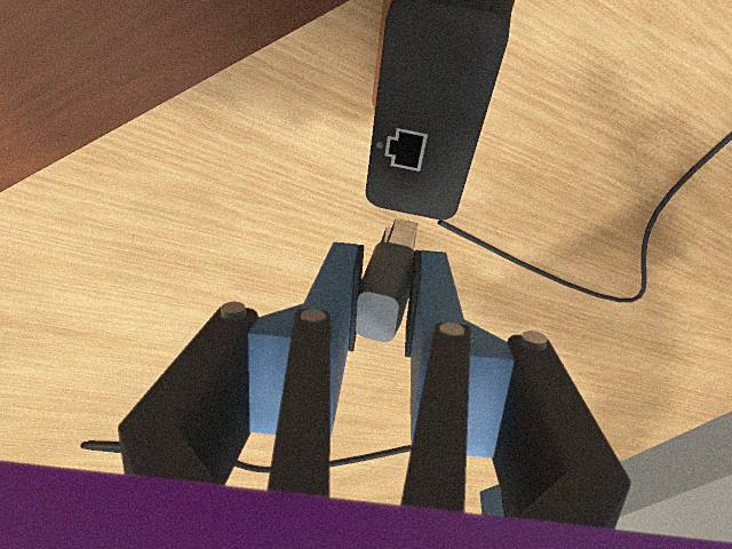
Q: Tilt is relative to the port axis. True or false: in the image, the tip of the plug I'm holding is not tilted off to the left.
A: True

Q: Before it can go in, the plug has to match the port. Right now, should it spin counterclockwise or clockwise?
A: clockwise

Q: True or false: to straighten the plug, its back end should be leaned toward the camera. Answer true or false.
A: false

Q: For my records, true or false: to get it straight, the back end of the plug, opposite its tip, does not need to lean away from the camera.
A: False

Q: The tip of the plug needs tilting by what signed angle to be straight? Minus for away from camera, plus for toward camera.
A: +12.0°

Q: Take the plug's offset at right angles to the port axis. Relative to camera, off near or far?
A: Far

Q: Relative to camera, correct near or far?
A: Near

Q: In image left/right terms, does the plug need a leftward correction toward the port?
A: Yes

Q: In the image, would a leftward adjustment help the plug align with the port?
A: Yes
